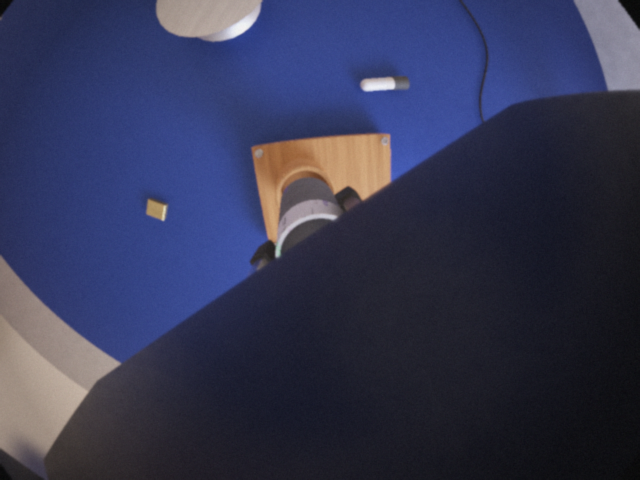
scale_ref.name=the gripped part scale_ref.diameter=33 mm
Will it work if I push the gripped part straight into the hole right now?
Yes. It's lined up and straight, so guide it straight in.
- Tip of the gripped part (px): (307,203)
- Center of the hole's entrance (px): (305,196)
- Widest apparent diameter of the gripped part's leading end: 54 px
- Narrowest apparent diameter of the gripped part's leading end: 51 px
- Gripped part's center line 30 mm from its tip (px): (312,222)
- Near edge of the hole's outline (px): (300,171)
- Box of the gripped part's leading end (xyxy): [280, 177, 334, 228]
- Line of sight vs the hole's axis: 16.9°
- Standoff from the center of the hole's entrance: 16.5 mm
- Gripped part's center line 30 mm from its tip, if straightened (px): (312,222)
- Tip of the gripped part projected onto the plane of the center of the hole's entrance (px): (305,195)
